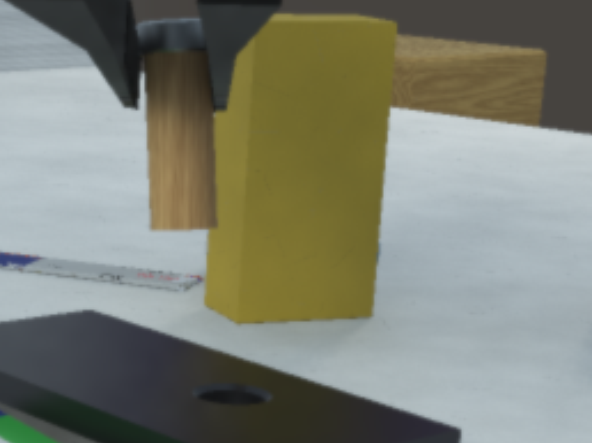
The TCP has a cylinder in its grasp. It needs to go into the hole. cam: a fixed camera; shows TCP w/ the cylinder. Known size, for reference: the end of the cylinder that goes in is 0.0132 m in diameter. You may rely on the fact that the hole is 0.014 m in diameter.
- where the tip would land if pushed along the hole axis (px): [175, 398]
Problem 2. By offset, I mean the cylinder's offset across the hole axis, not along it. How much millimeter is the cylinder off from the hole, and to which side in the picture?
11 mm to the left
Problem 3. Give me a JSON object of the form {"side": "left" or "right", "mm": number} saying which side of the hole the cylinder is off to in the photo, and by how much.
{"side": "left", "mm": 11}
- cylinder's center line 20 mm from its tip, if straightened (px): [189, 126]
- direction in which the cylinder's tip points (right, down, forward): [0.04, 0.99, 0.16]
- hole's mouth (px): [231, 393]
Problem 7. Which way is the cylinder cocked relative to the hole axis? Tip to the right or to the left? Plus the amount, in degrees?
5.3° right
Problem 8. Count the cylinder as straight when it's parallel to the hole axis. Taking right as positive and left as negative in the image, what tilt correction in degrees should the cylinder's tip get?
-5.3°
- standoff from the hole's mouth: 35 mm
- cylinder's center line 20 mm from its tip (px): [180, 125]
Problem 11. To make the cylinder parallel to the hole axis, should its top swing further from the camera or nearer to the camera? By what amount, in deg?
7.9° nearer
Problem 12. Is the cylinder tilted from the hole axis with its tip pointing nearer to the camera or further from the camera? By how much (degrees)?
7.9° nearer
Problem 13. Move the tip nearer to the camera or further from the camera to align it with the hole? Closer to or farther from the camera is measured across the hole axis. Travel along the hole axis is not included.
further
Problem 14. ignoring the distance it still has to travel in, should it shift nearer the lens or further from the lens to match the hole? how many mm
further from the lens, 6 mm
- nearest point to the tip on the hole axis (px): [242, 226]
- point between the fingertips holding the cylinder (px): [177, 83]
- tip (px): [184, 229]
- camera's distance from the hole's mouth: 37.6 cm
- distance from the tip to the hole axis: 13 mm
